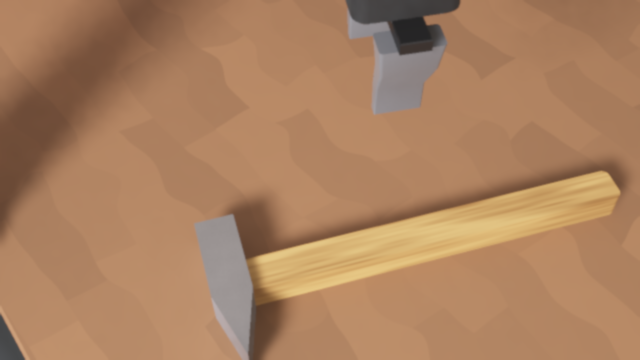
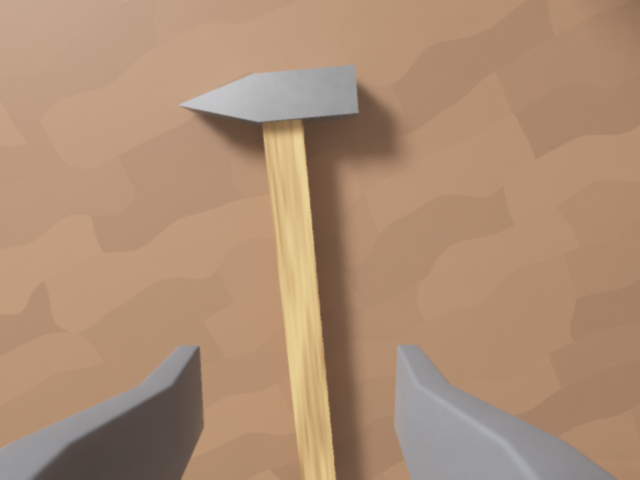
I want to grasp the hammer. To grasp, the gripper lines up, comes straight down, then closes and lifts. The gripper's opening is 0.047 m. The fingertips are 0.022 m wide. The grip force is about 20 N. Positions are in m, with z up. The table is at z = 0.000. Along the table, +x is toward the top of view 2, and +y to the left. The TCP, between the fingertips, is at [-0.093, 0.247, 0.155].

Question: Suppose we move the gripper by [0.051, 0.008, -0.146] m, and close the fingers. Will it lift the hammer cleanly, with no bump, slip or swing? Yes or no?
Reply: Yes

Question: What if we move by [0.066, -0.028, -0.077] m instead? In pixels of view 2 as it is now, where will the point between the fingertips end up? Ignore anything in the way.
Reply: [375, 135]
